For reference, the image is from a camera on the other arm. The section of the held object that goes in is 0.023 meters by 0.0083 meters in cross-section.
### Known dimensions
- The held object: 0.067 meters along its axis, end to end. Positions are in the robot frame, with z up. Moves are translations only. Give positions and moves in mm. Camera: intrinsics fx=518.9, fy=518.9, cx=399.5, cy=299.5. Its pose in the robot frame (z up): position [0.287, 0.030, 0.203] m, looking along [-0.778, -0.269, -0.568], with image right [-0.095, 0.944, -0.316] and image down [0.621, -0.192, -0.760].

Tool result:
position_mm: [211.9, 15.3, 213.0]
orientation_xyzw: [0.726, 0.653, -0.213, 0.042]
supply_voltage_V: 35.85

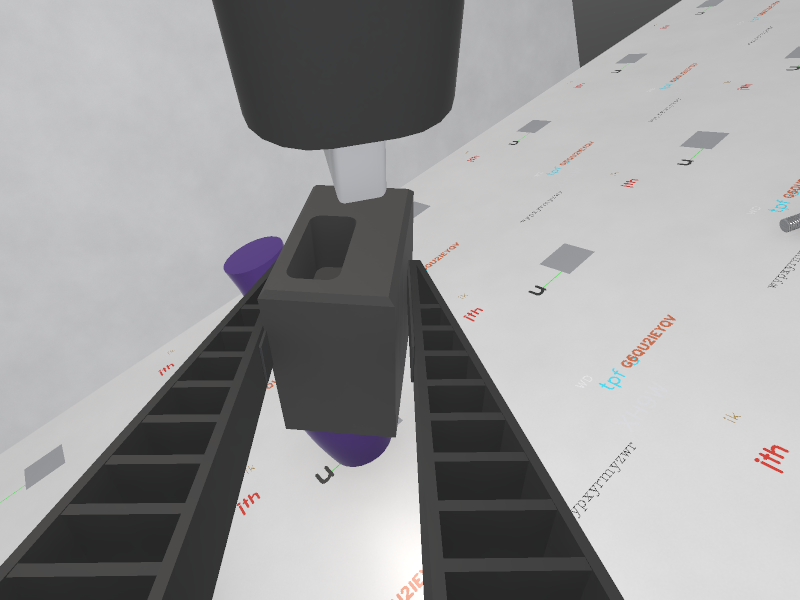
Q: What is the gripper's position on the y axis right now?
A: 15.3 mm
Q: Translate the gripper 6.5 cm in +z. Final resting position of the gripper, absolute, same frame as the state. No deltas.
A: [211.9, 15.3, 278.0]
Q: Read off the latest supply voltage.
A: 35.85 V
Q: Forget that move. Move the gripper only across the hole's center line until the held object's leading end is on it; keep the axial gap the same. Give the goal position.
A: [201.7, 6.6, 215.9]
